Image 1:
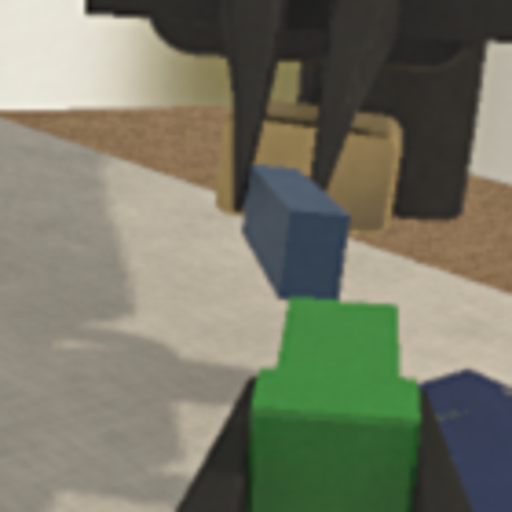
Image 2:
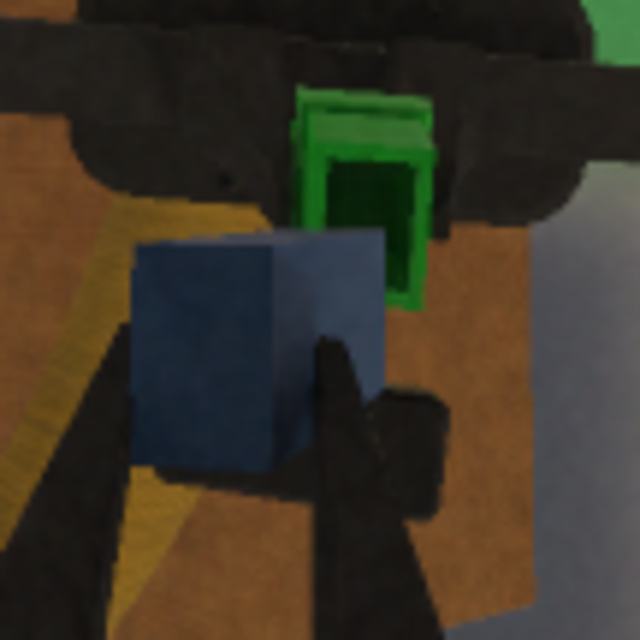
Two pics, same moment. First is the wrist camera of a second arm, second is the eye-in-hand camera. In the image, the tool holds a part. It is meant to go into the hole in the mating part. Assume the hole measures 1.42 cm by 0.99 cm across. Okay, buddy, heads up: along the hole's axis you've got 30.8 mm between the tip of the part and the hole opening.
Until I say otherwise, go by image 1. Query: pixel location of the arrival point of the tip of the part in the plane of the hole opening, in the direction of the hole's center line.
(301, 356)
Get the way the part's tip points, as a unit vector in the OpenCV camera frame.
[0.21, 0.06, -0.98]
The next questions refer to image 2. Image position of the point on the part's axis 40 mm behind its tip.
(234, 342)
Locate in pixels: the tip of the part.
(334, 307)
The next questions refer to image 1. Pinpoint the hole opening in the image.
(338, 366)
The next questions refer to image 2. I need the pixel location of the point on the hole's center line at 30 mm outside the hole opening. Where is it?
(386, 298)
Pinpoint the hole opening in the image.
(368, 225)
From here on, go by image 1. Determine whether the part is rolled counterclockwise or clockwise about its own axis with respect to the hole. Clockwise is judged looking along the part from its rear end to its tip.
counterclockwise
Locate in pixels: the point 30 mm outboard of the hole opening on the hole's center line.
(345, 268)
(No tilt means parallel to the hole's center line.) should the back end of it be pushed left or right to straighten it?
right
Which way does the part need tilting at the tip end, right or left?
Left
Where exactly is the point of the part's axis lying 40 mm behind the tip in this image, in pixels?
(276, 209)
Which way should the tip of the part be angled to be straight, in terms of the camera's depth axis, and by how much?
Away from the camera, 11°
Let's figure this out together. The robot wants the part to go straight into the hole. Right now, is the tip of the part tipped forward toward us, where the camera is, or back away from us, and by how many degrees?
Forward toward us, 11 degrees.
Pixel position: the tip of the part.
(314, 257)
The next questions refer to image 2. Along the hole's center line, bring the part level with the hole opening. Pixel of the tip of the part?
(324, 231)
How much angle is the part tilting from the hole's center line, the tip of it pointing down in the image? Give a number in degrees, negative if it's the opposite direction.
12
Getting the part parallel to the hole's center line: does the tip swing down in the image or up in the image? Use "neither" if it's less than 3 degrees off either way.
up
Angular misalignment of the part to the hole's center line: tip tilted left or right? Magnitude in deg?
right, 12 degrees
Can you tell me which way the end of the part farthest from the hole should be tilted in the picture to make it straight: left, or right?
Right
